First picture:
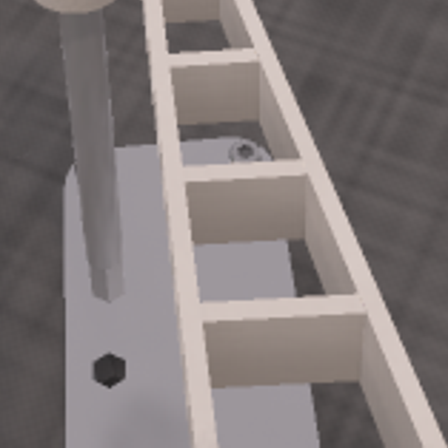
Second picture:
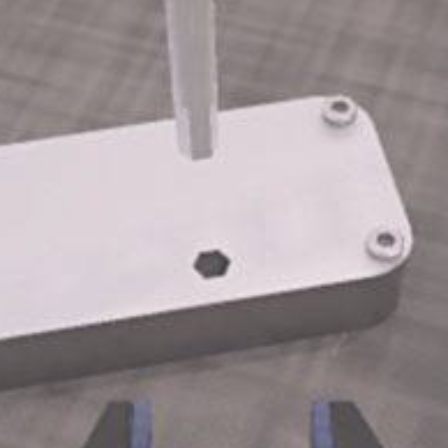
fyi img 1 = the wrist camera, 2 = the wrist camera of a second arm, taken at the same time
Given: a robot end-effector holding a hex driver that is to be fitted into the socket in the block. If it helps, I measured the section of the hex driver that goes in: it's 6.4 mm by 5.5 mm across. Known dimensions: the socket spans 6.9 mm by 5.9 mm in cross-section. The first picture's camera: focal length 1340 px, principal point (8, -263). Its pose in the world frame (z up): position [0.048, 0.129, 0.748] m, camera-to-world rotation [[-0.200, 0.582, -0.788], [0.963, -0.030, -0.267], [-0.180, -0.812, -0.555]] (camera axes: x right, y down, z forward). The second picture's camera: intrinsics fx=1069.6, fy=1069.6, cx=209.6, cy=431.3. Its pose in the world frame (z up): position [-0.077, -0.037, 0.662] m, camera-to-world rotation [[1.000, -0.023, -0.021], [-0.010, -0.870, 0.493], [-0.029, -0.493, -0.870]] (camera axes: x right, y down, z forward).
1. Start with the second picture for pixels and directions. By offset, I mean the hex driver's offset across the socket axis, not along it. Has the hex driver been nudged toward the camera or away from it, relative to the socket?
Away from it

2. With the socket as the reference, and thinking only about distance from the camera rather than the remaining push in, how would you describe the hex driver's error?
Further from the camera than the target

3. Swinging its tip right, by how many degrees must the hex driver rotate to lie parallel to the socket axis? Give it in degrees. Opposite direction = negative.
-0.5

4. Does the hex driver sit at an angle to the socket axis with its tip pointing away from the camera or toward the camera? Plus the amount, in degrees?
Toward, 4.5°

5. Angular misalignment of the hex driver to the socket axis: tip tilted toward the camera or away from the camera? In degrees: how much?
Toward, 4.5°
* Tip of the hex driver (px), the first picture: (108, 287)
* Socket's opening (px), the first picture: (109, 370)
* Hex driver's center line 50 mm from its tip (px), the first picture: (88, 93)
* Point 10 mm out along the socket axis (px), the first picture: (101, 339)
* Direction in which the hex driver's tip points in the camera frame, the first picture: [0.10, 0.82, 0.57]
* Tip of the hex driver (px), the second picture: (198, 149)
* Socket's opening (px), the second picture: (212, 264)
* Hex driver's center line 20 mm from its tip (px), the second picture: (191, 36)
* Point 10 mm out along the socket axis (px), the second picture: (210, 225)
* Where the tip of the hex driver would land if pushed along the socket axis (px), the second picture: (203, 250)
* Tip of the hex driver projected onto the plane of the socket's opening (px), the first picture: (126, 364)

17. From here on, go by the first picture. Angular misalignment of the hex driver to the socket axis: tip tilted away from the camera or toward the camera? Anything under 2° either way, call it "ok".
ok

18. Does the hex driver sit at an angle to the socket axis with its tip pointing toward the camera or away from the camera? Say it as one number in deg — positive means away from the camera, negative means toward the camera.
1.0
